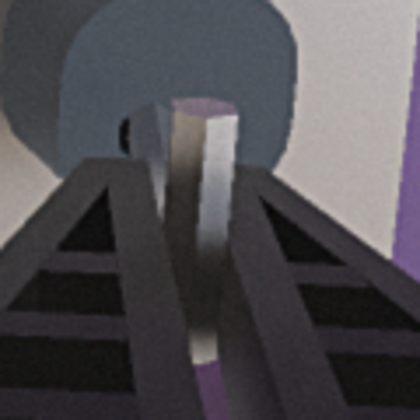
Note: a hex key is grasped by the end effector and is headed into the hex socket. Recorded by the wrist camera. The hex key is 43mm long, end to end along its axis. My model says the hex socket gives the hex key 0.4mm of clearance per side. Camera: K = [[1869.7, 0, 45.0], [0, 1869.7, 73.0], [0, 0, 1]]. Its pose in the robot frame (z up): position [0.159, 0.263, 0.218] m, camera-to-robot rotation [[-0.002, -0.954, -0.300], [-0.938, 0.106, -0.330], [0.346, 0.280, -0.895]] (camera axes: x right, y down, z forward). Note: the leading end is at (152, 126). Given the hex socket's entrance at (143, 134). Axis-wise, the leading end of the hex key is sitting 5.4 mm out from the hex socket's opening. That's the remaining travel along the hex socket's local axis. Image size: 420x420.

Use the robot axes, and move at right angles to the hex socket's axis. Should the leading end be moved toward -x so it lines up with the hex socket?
yes

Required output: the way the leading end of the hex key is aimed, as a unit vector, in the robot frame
[-0.02, -0.35, -0.94]

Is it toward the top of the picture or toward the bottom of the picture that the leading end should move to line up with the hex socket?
down

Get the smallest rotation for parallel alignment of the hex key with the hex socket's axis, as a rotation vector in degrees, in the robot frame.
[20, -1, 0]

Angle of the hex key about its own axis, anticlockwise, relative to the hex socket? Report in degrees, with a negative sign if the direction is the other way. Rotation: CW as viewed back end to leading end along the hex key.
0

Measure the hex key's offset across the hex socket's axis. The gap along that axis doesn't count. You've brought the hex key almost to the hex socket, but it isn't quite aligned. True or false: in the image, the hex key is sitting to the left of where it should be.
True

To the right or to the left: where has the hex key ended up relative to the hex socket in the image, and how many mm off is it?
To the left, 1.5 mm

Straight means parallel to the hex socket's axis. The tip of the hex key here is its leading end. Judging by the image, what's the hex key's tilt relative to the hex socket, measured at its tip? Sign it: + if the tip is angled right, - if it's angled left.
20°

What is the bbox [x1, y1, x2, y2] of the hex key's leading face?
[128, 102, 175, 150]

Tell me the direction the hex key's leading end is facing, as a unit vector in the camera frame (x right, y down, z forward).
[0.00, -0.28, 0.96]

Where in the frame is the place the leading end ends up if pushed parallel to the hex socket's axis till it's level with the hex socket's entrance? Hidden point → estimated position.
(127, 107)

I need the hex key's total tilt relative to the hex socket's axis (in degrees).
20°
